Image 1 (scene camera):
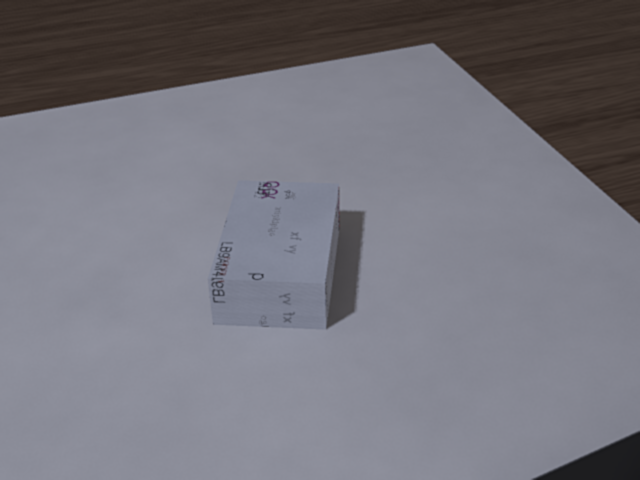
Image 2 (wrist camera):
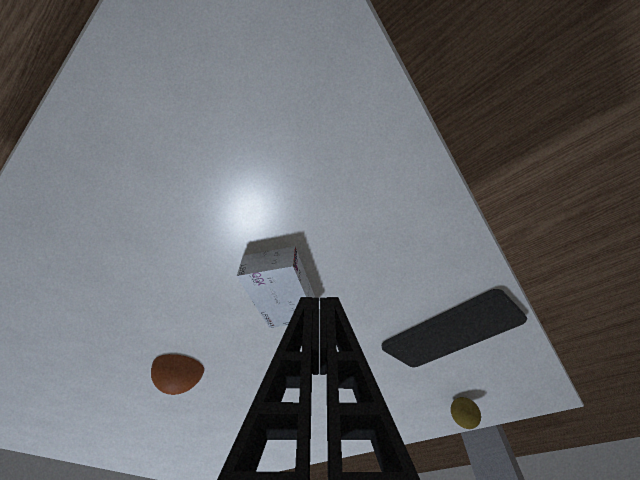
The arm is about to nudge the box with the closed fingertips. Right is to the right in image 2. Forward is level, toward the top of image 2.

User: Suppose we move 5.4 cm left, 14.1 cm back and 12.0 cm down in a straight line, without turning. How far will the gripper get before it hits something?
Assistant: About 16.0 cm
